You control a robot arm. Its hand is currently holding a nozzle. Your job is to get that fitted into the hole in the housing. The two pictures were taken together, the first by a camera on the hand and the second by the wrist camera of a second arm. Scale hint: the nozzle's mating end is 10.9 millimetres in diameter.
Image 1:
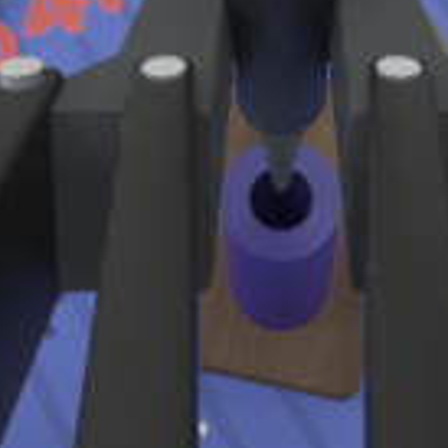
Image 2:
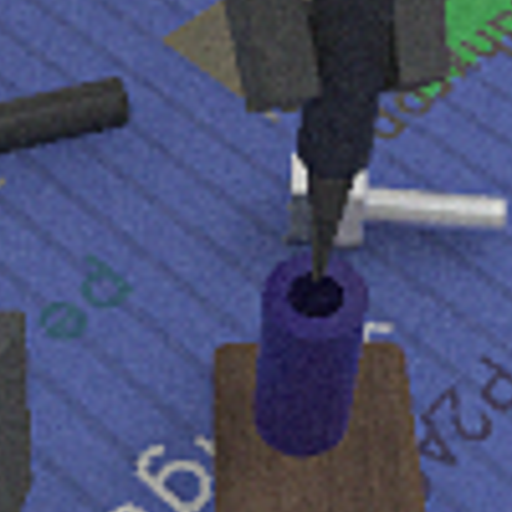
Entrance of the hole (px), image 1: (281, 198)
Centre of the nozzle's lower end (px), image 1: (281, 185)
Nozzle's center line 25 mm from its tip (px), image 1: (281, 130)
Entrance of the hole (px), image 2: (315, 295)
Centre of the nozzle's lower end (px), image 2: (317, 277)
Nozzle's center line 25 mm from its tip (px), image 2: (327, 202)
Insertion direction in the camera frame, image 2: [-0.07, 0.69, 0.72]
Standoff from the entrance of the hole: 6.3 mm
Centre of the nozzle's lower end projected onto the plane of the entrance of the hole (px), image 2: (315, 295)
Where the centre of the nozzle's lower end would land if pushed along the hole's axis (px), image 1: (281, 198)
